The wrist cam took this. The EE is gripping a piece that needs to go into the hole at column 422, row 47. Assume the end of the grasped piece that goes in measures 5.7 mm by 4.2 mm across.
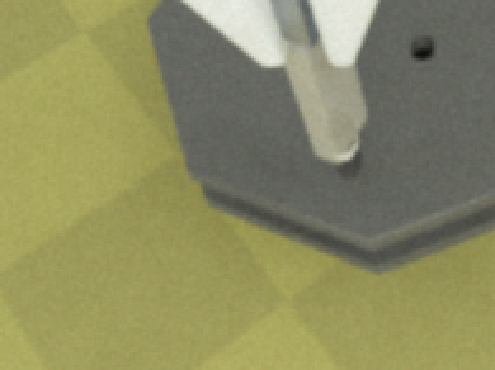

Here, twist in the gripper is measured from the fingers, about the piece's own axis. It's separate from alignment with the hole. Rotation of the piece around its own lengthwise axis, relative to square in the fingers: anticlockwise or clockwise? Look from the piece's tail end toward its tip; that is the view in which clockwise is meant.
clockwise
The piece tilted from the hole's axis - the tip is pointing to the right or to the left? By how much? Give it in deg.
1° left
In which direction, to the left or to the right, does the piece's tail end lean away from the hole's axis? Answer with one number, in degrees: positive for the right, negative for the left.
1
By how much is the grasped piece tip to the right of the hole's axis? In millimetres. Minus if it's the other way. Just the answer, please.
-18.4
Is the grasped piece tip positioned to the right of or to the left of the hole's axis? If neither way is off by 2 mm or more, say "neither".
left
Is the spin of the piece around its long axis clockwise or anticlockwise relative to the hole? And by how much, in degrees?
24° clockwise
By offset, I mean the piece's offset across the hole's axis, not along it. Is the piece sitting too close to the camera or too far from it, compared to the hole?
Too close
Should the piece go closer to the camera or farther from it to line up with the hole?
Farther
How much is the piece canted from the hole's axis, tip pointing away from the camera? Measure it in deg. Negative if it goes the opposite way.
-1
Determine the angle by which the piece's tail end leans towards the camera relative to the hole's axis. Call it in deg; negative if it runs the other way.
-1
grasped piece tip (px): x=350, y=166
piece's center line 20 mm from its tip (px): x=335, y=111
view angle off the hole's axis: 35°
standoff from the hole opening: 2.0 mm
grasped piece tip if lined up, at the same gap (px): x=421, y=42
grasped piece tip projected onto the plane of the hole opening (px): x=352, y=171
